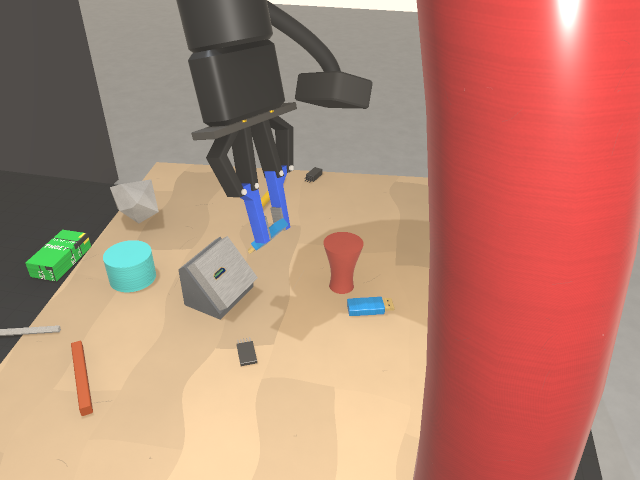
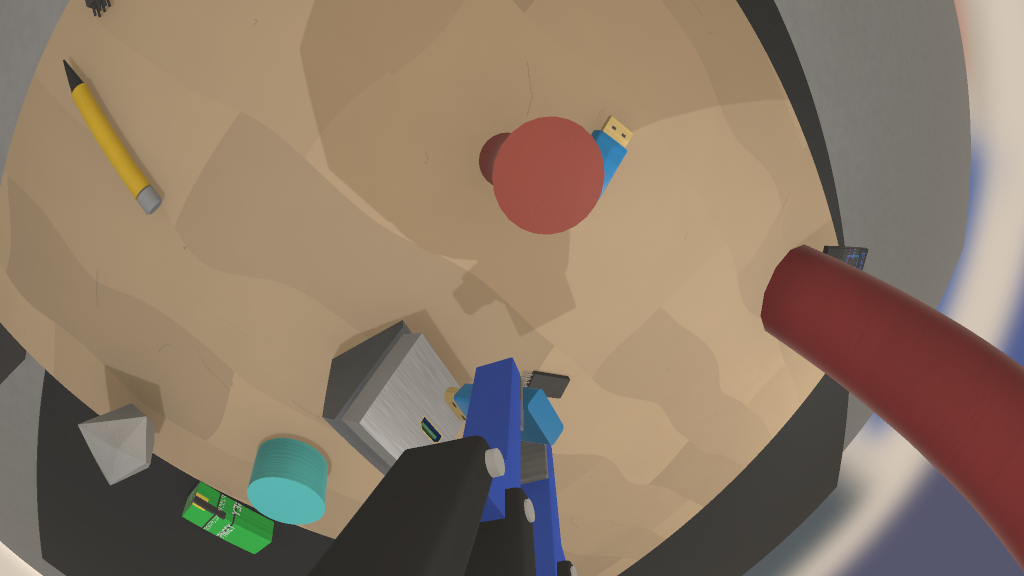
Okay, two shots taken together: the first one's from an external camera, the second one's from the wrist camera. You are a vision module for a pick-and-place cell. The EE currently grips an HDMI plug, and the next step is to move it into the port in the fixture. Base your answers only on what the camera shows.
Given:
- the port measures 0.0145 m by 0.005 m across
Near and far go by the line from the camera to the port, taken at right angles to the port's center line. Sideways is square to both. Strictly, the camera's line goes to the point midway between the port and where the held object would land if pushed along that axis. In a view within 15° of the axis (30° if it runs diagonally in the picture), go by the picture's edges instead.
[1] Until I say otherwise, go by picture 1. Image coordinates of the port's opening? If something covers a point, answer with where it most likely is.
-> [219, 272]
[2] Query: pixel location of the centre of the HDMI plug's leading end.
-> [252, 249]
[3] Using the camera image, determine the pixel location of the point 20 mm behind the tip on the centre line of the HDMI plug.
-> [265, 237]
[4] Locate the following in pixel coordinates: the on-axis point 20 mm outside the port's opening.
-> [232, 266]
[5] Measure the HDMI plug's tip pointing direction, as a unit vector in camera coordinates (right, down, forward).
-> [-0.65, 0.51, 0.56]
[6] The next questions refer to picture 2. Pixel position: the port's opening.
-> [430, 431]
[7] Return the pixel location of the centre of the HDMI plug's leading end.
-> [455, 405]
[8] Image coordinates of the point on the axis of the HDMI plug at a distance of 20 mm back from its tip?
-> [494, 411]
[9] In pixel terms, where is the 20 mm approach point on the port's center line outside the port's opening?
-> [467, 436]
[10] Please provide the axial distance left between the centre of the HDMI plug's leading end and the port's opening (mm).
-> 28
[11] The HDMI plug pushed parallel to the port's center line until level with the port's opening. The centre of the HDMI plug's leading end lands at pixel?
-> [400, 400]
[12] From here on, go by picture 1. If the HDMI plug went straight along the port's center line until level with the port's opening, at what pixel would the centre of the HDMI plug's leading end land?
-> [233, 258]
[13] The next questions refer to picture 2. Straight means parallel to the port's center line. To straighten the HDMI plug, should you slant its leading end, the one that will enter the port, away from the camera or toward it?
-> toward
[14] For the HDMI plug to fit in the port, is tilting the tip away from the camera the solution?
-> No
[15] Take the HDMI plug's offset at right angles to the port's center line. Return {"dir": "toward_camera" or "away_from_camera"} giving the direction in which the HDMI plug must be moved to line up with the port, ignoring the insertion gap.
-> {"dir": "away_from_camera"}
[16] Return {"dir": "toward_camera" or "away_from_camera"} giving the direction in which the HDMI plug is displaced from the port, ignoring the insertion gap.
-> {"dir": "toward_camera"}
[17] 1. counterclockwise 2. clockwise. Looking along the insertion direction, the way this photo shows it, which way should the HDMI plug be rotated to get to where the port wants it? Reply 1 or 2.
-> 1
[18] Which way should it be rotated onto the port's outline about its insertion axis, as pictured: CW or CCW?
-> CCW
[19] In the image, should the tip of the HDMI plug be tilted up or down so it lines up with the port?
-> down
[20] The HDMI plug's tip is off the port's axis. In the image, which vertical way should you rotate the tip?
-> Down
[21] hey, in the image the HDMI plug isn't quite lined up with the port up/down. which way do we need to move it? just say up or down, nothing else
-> down
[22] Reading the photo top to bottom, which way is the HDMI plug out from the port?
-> Toward the top
